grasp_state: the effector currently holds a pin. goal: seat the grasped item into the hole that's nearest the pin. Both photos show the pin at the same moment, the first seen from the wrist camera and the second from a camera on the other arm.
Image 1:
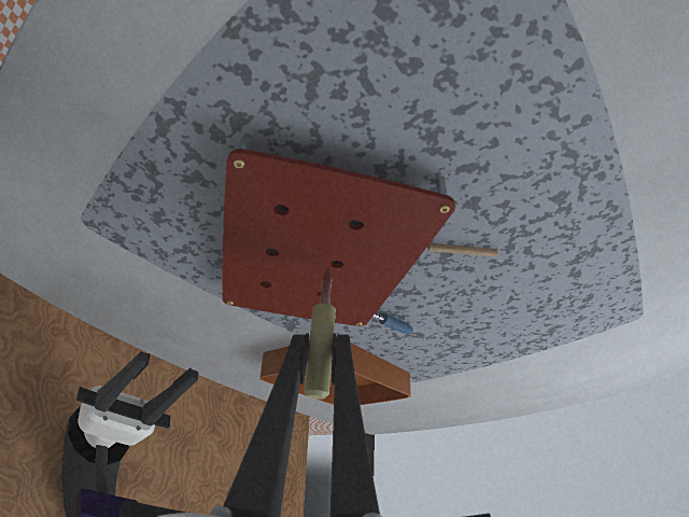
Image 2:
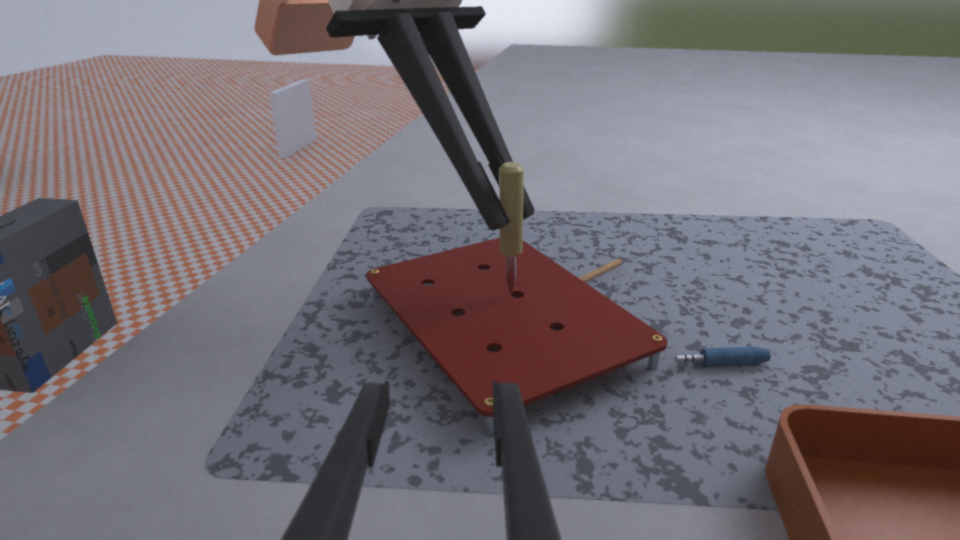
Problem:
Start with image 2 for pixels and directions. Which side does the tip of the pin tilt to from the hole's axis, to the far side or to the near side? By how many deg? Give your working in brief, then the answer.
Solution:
Tip at (510, 292)
50 mm back along its center line: (511, 206)
If it were straight, that would be at (512, 206)
The difference has a component of 0.6 px to the near side
At about 0.76 px/mm, that's 0.6 / 0.76 = 0.8 mm
Its rear end leans asin(0.8 / 50) = 1° that way, so its tip points to the far side
Answer: far side, 1 degree

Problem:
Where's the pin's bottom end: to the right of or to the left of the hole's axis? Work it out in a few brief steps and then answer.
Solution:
Tip at (510, 292), hole at (517, 294)
Gap along the axis ≈ 2.6 mm
Pushed straight in, it lands at (510, 297)
Its miss has a component of 6.7 px left
Scale that way ≈ 1.85 px/mm
Offset = 6.7 / 1.85 = 3.6 mm
Answer: left

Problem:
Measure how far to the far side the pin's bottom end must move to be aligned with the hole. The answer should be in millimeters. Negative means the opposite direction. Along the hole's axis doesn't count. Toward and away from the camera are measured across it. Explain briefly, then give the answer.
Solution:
Image 2: tip at (510, 292), hole at (517, 294)
Image 1: tip at (328, 267), hole at (337, 264)
Let g be the gap along the axis, d the offset away from image 2's camera, and s the offset to the right in image 2
s ≈ -3.6 mm
In image 2 it looks 0.7 mm out along the axis: 0.86 g + 0.51 d = 0.7
In image 1 it looks 1.9 mm out along the axis: 0.84 g - 0.38 d + 0.39 s = 1.9
Solving: g = 2.6 mm, d = -3.0 mm
Answer: 3.0

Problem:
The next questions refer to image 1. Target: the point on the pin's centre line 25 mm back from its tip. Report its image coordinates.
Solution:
(324, 308)

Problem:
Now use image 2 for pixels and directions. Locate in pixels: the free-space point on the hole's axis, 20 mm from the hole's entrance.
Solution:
(518, 261)

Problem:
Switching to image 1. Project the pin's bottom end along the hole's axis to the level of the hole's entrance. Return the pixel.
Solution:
(328, 263)
